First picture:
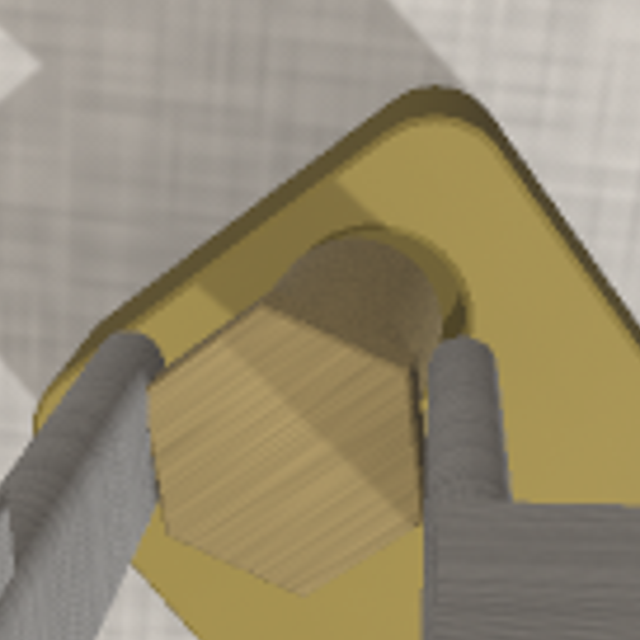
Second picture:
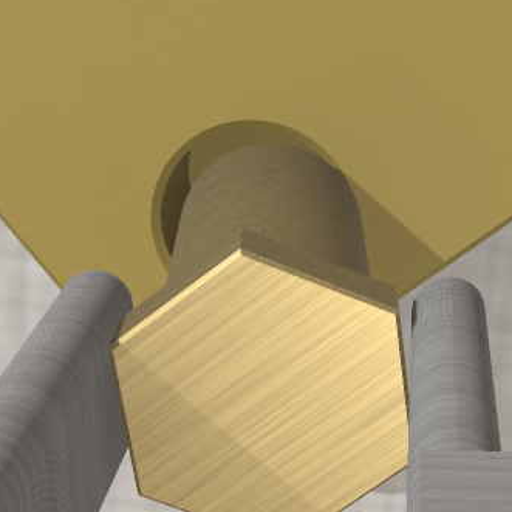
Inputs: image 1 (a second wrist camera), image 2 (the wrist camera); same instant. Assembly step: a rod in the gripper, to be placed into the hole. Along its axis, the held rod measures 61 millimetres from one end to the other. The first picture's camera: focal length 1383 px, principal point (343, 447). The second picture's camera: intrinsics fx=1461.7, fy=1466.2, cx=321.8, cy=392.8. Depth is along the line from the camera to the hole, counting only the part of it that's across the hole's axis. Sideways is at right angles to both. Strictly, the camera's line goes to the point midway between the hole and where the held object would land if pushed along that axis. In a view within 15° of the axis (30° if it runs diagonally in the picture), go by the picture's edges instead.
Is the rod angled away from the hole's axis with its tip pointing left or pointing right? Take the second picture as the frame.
left
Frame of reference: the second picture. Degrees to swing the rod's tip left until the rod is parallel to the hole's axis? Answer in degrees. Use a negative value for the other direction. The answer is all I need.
-5.2
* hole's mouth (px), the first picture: (375, 320)
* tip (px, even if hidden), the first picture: (357, 319)
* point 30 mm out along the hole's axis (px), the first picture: (366, 384)
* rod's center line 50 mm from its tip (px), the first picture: (300, 424)
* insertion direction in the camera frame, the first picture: [0.07, -0.38, 0.92]
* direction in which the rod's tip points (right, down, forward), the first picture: [0.15, -0.34, 0.93]
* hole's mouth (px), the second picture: (253, 223)
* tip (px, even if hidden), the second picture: (271, 228)
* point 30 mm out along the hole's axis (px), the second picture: (228, 288)
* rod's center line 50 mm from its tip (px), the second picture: (266, 364)
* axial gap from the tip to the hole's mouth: 1 mm
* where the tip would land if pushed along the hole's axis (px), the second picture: (272, 226)
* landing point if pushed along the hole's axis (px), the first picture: (358, 317)
